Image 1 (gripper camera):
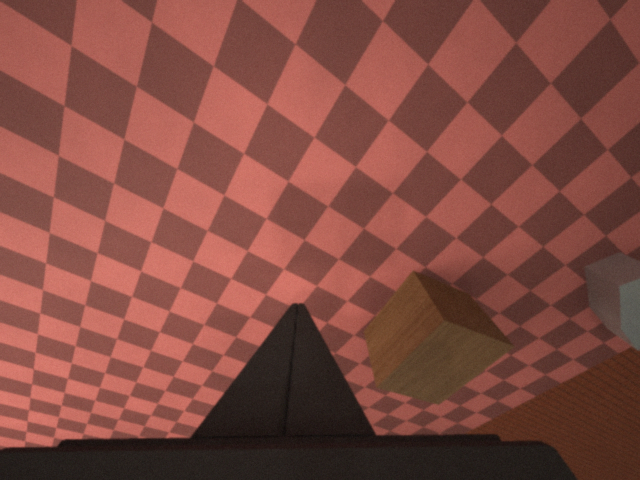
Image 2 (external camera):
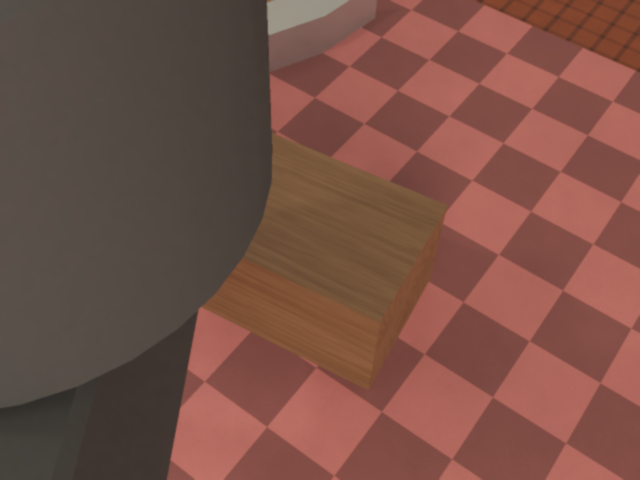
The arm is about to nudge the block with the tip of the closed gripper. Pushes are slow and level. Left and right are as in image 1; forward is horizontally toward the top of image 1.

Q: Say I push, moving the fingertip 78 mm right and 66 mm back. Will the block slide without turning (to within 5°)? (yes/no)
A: no
